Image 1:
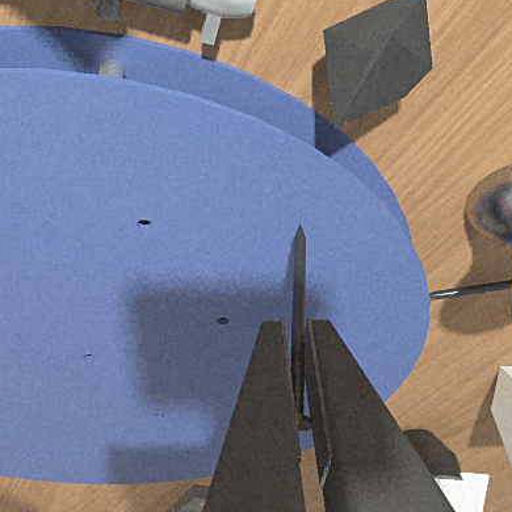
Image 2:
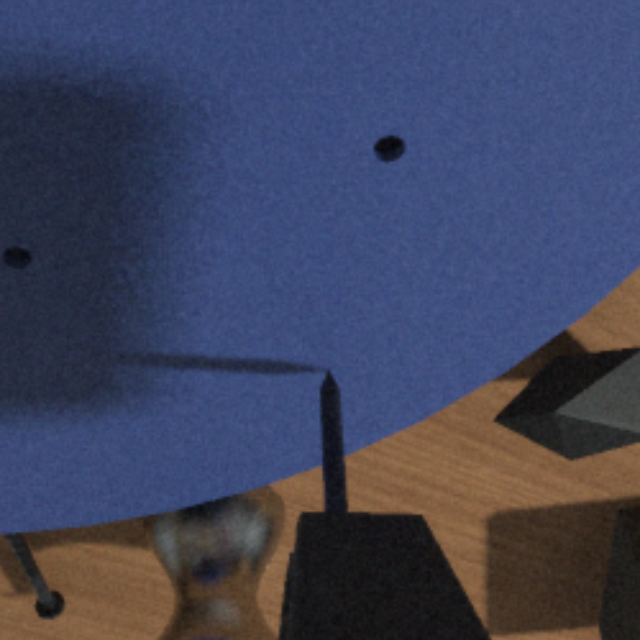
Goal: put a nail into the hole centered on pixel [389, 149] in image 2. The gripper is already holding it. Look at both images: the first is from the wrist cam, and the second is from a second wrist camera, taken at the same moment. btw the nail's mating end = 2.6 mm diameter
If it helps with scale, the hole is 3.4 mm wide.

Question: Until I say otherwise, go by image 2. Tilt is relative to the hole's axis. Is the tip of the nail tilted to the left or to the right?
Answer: The tip is tilted to the right.

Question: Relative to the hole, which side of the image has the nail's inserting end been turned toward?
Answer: Right

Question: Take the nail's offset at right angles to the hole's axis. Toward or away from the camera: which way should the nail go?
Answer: Toward the camera

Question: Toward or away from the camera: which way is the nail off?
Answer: Away from the camera

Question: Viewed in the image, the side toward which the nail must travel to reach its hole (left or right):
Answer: Right

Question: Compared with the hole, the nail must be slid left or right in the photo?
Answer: Right

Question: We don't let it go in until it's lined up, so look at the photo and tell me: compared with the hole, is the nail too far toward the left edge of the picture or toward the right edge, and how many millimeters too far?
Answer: Toward the left edge, 11 mm

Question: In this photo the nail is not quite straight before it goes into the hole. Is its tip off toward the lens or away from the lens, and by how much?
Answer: Away from the lens, 8.6°

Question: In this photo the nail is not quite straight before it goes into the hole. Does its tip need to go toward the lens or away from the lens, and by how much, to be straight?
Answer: Toward the lens, 8.6°
